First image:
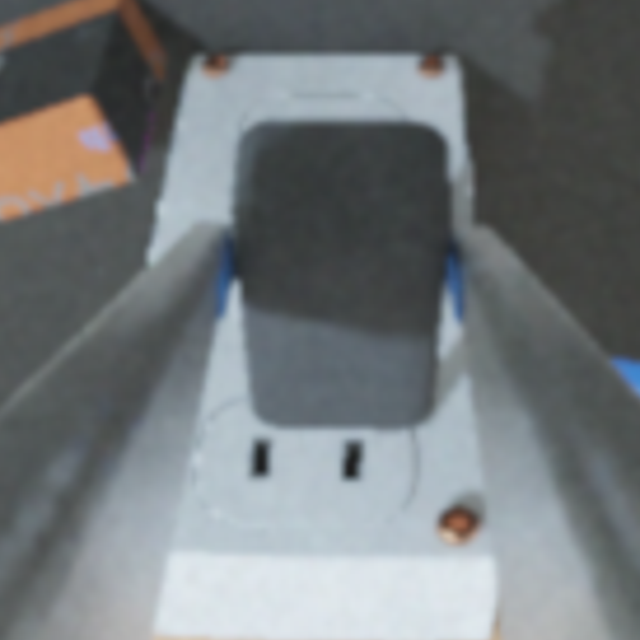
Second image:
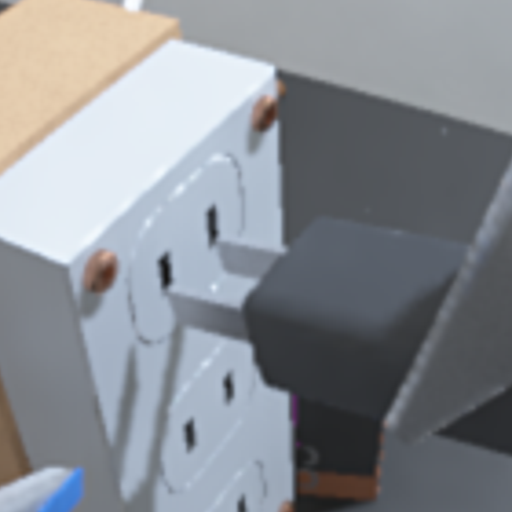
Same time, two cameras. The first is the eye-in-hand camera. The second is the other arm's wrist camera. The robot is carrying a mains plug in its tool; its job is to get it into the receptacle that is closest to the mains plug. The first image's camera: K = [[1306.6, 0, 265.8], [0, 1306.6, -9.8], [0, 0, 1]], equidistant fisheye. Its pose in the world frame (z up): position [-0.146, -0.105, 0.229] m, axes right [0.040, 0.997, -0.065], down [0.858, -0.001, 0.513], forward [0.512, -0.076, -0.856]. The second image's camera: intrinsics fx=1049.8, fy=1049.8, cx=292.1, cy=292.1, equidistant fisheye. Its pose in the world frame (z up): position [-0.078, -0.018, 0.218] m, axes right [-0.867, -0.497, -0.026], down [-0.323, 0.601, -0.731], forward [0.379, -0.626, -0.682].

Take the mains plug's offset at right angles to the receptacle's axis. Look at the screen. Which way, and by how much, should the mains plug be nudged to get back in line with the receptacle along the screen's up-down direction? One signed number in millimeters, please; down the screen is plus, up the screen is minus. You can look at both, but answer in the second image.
-3.5 mm

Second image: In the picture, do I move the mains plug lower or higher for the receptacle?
Move it higher in the picture.

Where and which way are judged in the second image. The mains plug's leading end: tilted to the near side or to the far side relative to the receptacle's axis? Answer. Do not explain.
far side

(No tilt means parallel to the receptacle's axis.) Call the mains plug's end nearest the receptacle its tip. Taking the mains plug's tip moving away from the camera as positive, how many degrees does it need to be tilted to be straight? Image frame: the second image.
-8°

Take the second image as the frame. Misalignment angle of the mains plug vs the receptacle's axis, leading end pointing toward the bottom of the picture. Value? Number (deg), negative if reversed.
6

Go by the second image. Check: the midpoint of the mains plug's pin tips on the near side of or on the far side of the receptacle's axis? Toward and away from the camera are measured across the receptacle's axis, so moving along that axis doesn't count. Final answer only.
near side

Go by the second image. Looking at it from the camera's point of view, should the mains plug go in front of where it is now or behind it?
behind
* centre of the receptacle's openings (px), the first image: (306, 458)
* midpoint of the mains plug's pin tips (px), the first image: (342, 440)
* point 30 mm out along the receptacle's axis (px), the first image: (301, 307)
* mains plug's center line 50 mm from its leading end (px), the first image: (342, 206)
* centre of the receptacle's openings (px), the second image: (189, 249)
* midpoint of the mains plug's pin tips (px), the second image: (196, 277)
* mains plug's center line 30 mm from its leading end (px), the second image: (377, 320)
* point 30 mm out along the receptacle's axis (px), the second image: (366, 314)
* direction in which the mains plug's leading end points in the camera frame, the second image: [-0.85, -0.20, 0.49]
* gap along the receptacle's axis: 4.5 mm
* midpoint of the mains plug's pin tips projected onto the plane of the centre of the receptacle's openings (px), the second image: (171, 267)
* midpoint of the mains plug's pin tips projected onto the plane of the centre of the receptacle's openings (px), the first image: (342, 460)

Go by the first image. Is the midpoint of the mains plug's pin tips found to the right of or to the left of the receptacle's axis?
right

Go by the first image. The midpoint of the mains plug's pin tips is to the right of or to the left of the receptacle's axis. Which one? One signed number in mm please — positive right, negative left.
4.9
